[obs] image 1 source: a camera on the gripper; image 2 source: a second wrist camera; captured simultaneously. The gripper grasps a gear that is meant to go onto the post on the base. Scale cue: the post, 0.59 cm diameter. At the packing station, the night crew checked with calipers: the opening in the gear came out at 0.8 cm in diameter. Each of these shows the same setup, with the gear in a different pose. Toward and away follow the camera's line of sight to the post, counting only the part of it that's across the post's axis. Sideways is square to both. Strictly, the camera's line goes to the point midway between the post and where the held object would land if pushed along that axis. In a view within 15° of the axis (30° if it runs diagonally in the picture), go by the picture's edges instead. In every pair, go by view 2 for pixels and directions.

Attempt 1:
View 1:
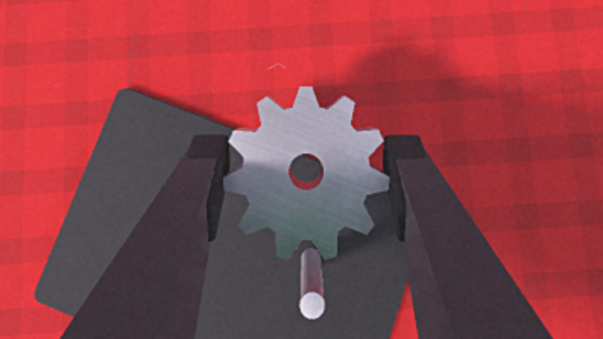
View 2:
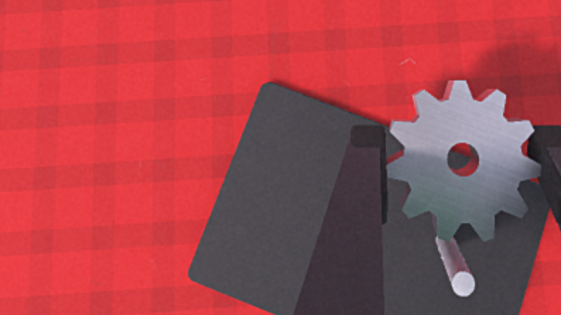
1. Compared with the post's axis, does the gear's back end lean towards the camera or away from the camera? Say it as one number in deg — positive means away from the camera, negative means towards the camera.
-2

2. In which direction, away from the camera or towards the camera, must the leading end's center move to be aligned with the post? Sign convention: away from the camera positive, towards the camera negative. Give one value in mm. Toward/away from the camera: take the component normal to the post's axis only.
29.0
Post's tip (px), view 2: (463, 283)

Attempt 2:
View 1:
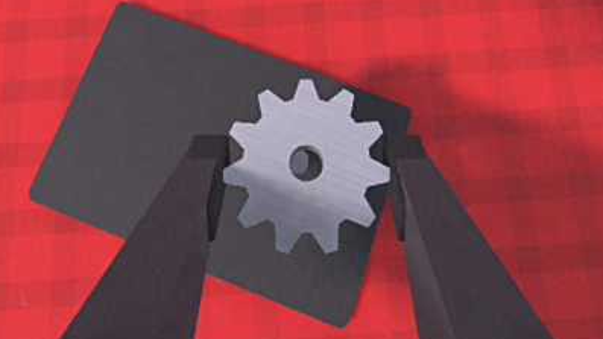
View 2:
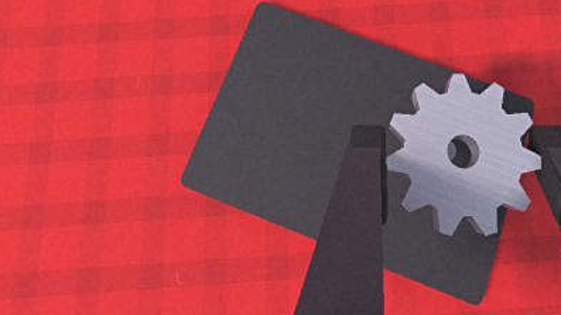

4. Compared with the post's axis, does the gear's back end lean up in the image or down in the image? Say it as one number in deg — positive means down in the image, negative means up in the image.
-5

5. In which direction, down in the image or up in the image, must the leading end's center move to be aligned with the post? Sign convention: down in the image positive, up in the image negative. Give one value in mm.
-0.9
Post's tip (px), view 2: (445, 150)

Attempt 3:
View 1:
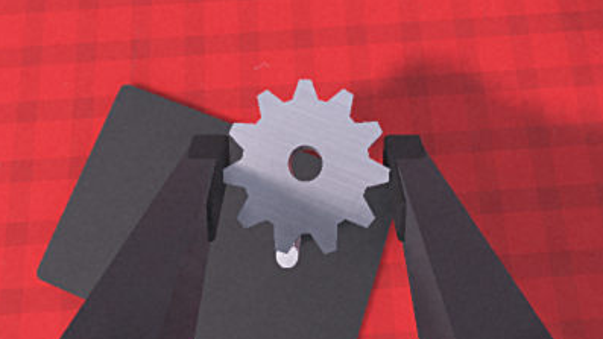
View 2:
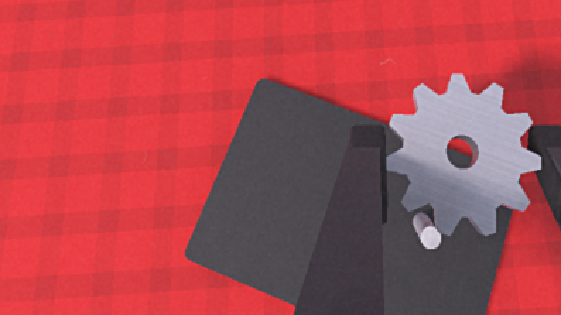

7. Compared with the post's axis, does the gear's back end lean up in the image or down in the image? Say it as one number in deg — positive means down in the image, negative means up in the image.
-3

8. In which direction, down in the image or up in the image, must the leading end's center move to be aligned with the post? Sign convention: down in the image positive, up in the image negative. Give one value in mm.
23.2
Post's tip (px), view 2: (430, 237)

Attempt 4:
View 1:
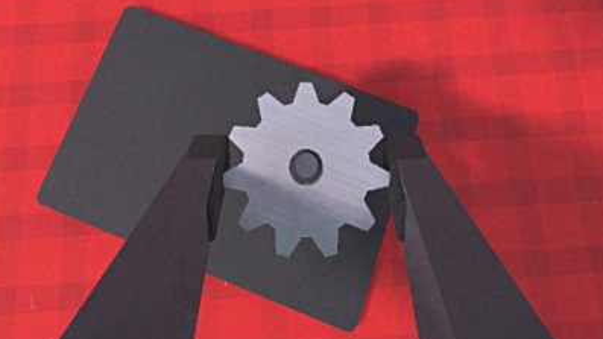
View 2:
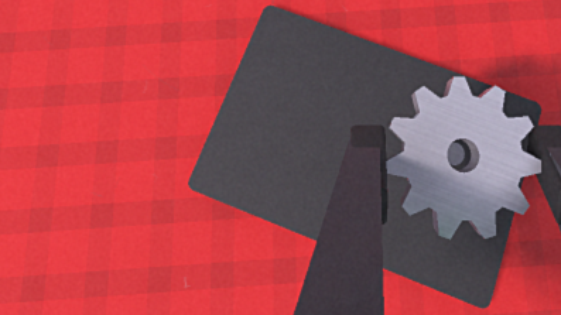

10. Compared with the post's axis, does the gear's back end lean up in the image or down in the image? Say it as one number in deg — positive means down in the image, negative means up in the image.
0

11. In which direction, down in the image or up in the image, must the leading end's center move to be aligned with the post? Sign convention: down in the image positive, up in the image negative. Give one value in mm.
0.0
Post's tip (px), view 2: (453, 153)
